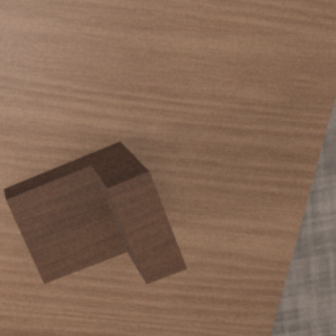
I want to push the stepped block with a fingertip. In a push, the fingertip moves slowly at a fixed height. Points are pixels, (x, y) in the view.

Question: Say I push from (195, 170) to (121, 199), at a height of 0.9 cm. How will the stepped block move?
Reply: It slides along with almost no turn.
